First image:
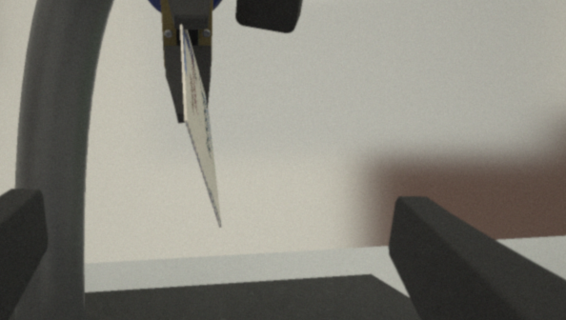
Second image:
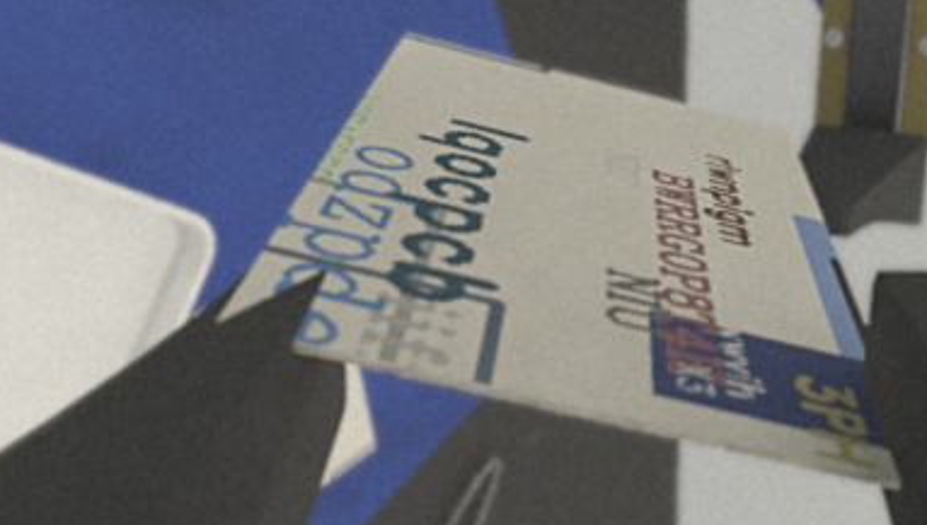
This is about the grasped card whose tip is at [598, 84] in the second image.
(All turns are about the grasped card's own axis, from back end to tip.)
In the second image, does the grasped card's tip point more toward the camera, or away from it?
Away

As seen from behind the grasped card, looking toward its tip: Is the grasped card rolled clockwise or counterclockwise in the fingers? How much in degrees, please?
Clockwise, 14 degrees
